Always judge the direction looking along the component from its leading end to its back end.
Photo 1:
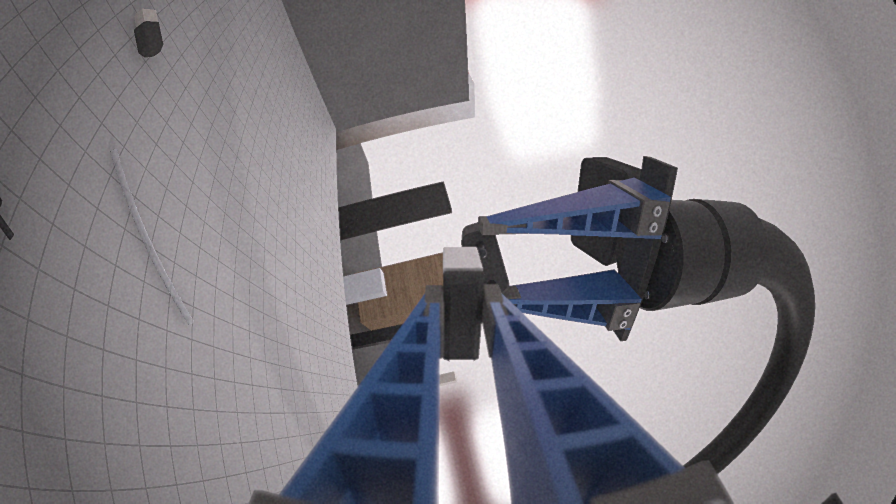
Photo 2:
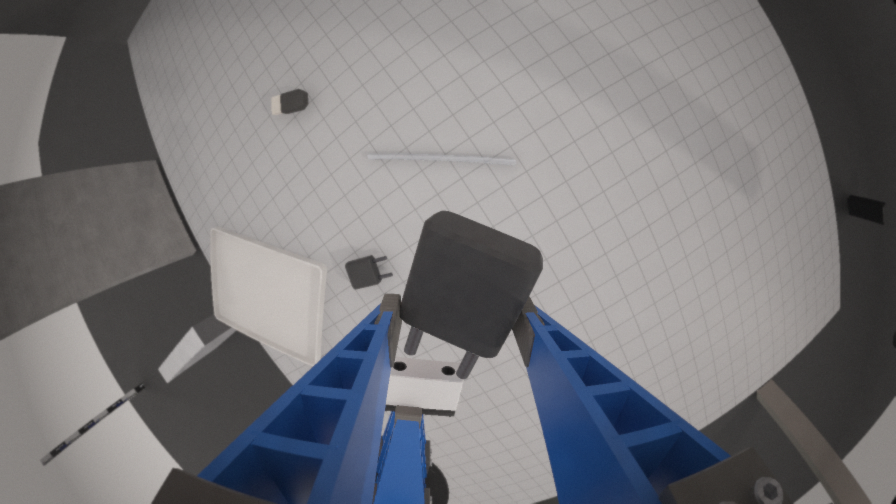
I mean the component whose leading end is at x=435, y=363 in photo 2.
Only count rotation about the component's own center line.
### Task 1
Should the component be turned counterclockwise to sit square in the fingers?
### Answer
no
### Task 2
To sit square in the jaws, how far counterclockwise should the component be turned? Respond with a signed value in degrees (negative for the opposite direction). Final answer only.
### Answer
-18
